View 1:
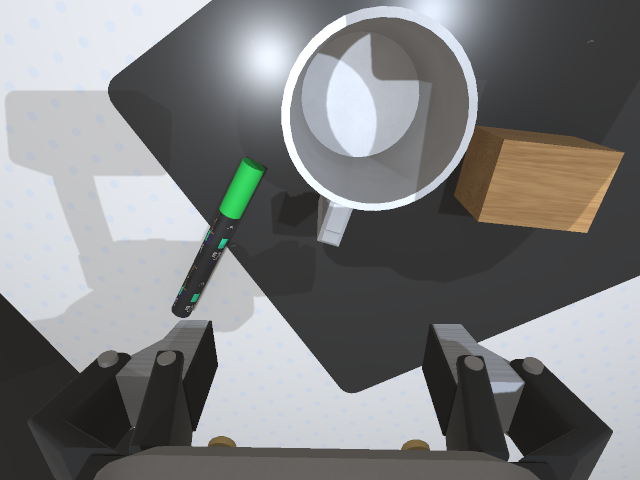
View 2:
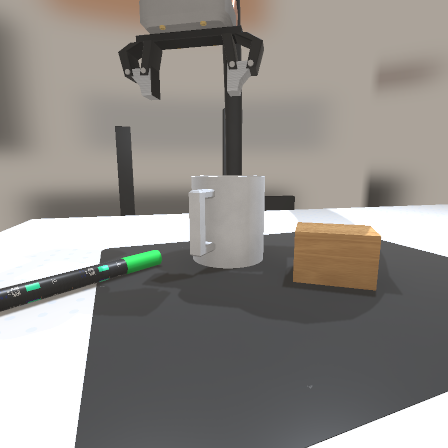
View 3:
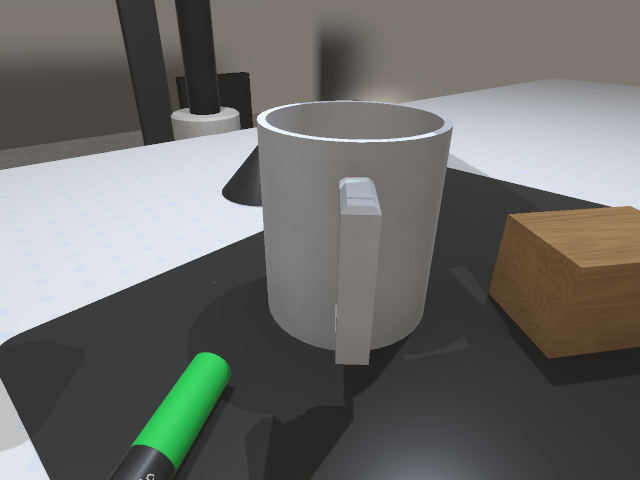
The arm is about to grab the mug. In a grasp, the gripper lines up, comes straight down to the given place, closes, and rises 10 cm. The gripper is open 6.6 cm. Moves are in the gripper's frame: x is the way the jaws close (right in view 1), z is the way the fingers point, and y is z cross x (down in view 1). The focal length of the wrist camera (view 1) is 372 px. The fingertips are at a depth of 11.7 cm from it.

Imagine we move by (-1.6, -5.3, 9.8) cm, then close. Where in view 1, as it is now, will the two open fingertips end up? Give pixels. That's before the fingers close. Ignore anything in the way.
(222, 120) and (358, 122)

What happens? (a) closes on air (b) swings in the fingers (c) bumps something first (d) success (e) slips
d
